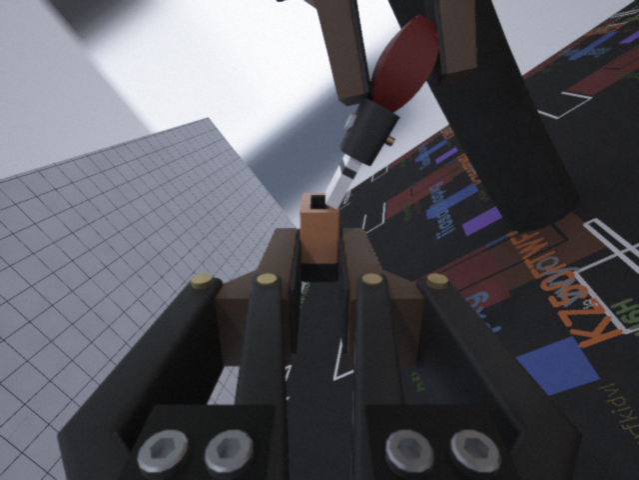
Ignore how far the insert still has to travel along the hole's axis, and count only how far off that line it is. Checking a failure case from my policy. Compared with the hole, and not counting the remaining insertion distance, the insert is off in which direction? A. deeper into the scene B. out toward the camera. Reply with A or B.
B
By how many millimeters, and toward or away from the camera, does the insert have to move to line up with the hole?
2.6 mm away from the camera.
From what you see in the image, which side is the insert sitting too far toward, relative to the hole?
The right
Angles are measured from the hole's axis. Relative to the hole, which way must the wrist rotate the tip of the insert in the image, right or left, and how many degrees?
Right, 27 degrees
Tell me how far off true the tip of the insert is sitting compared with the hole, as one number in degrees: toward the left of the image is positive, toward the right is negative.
27°
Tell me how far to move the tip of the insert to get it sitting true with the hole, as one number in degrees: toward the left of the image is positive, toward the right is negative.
-27°
